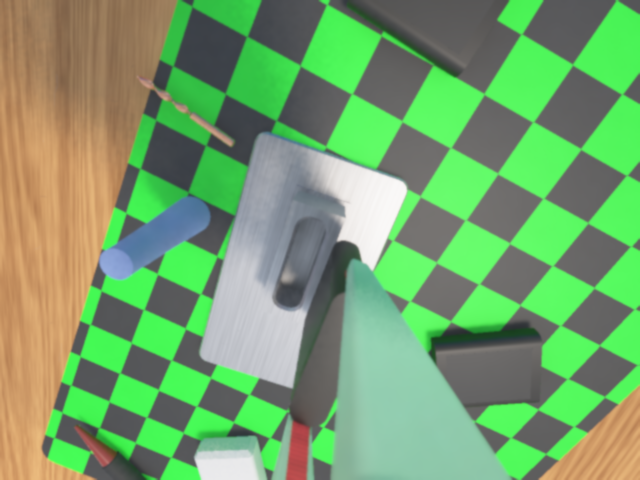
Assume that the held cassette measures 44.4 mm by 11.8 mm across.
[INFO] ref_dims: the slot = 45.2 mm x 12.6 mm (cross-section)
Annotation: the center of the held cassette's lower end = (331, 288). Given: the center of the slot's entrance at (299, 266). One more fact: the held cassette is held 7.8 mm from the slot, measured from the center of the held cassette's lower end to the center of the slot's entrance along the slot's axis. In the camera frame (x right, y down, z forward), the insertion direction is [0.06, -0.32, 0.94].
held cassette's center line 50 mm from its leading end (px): (329, 357)
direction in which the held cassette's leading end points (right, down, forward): [0.04, -0.24, 0.97]
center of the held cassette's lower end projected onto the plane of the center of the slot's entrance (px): (331, 280)
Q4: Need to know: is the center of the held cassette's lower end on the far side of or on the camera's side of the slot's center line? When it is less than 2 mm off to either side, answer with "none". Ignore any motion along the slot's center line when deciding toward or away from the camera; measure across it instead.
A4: far side
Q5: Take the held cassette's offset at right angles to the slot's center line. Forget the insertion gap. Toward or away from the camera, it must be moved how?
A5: Toward the camera
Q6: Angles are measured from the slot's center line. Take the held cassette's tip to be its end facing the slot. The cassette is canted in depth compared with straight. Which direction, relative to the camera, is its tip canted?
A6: Away from the camera
